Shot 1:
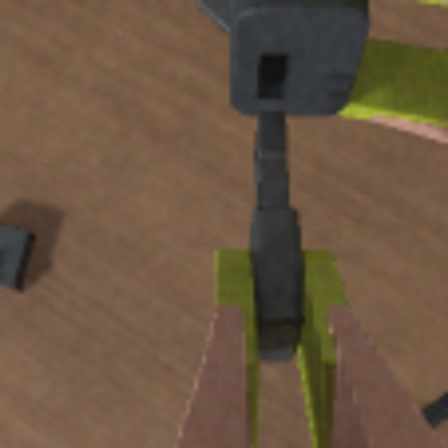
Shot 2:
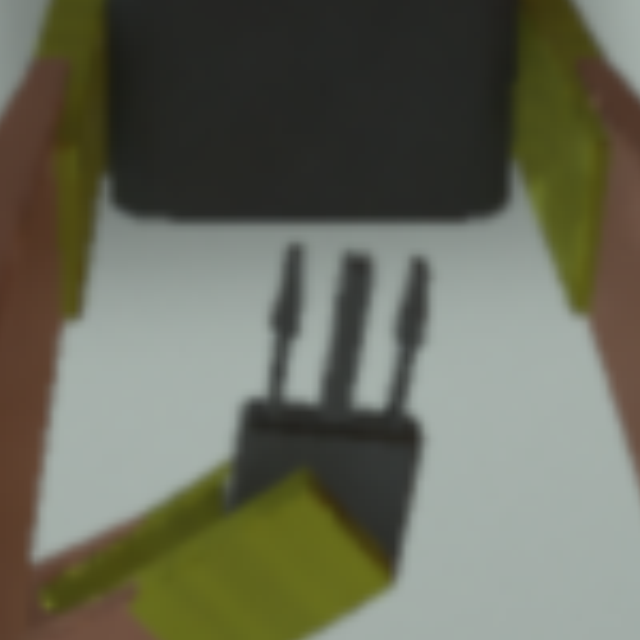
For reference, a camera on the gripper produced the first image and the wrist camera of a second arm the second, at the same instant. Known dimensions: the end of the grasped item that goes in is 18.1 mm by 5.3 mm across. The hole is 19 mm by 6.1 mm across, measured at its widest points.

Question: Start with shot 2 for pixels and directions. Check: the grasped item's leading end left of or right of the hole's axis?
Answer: right

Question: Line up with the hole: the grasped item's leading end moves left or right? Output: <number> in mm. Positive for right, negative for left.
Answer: -3

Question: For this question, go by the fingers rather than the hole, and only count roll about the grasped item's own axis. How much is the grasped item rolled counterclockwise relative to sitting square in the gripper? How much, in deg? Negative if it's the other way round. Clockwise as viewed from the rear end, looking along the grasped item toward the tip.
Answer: 0

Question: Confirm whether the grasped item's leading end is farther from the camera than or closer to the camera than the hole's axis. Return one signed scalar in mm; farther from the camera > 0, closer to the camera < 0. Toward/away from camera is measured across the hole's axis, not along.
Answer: 1

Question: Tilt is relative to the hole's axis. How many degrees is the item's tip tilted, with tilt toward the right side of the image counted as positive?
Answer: 7°

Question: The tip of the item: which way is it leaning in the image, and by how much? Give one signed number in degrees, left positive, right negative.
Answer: -7°
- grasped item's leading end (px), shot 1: (269, 133)
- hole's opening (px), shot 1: (273, 77)
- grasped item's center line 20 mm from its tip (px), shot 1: (272, 228)
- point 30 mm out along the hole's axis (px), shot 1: (276, 226)
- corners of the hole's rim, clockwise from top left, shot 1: (259, 53), (293, 53), (286, 100), (255, 99)
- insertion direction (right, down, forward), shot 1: [0.00, -0.92, 0.40]
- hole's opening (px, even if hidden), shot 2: (333, 177)
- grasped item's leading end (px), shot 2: (358, 258)
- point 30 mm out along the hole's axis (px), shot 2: (326, 413)
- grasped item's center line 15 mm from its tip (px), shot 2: (339, 374)
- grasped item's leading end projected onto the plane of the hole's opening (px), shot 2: (361, 175)
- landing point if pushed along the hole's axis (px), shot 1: (268, 85)
